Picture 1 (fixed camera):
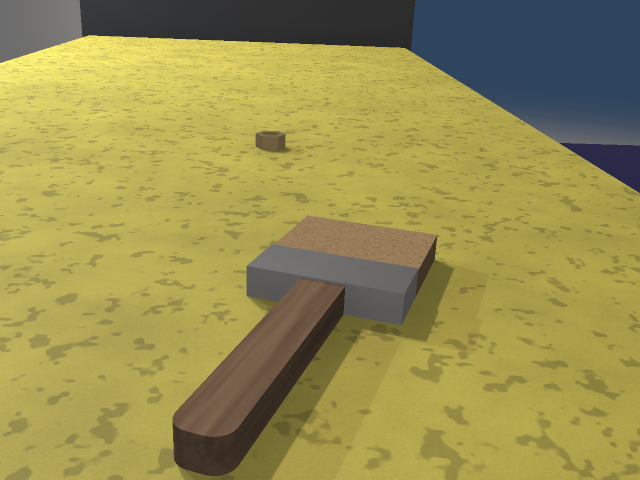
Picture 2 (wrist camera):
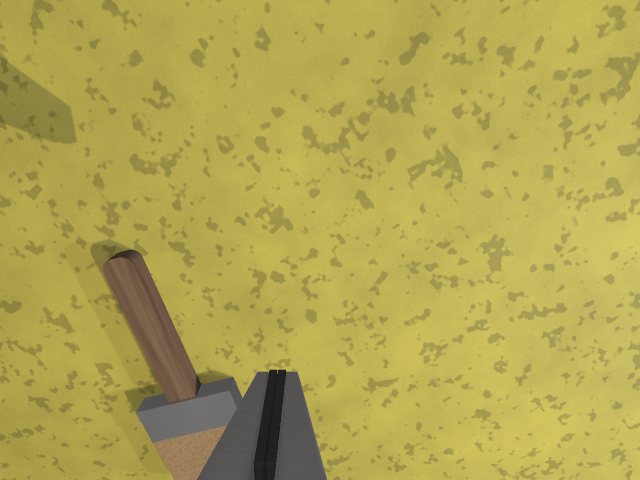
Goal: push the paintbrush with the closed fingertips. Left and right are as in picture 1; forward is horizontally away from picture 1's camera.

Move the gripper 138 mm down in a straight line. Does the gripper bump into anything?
Yes
